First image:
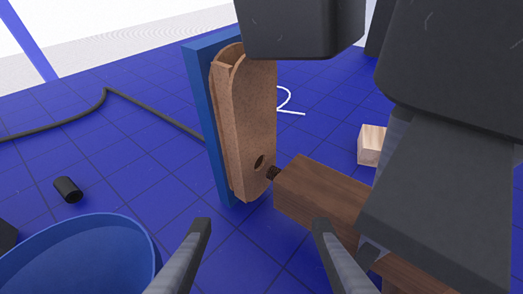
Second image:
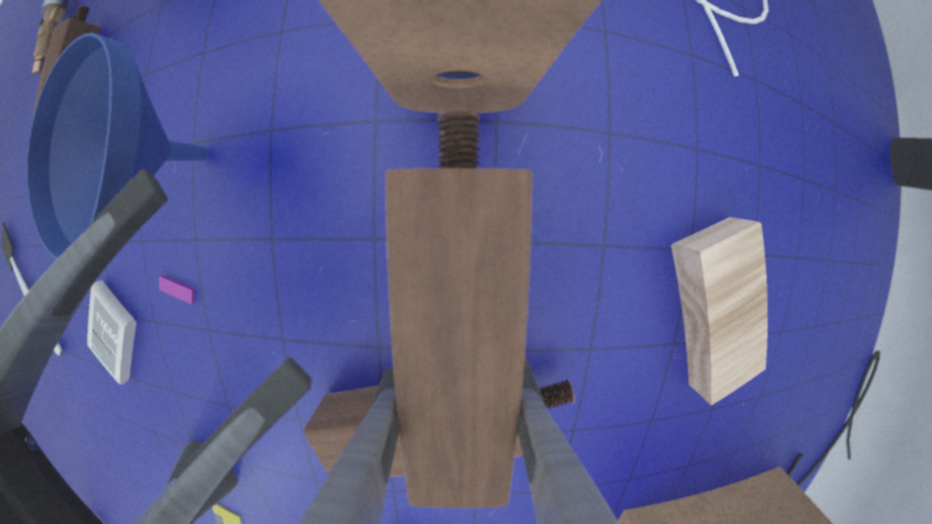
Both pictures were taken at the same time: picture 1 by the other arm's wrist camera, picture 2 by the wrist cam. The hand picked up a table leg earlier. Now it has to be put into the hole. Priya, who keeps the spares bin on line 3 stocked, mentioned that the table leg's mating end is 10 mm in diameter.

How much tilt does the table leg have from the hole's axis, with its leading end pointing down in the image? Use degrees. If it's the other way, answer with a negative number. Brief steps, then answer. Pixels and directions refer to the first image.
Leading end at (269, 171)
50 mm back along its center line: (340, 210)
If it were straight, that would be at (339, 211)
The difference has a component of 1.4 px up in the image
At about 1.78 px/mm, that's 1.4 / 1.78 = 0.8 mm
Its back end leans asin(0.8 / 50) = 1° that way, so its leading end points down in the image
=> 1
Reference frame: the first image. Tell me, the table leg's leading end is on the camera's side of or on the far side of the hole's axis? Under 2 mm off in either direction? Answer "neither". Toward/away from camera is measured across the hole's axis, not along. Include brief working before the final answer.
The first image: leading end at (269, 171), hole at (260, 162)
The second image: leading end at (458, 116), hole at (458, 79)
Let g be the gap along the axis, d the offset away from the first image's camera, and s the offset downward in the first image
s ≈ 1.8 mm
In the first image it looks 8.2 mm out along the axis: 0.89 g + 0.46 d = 8.2
In the second image it looks 0.0 mm across the axis (right is positive): 0.58 d - 0.81 s = 0.0
Solving: g = 7.9 mm, d = 2.5 mm
=> far side
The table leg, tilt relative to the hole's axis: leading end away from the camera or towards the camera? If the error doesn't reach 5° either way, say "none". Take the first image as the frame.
none
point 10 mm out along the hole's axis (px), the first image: (272, 169)
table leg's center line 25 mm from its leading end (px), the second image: (458, 223)
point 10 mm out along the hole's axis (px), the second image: (458, 121)
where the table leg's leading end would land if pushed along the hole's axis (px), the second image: (458, 83)
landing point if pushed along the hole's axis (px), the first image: (260, 165)
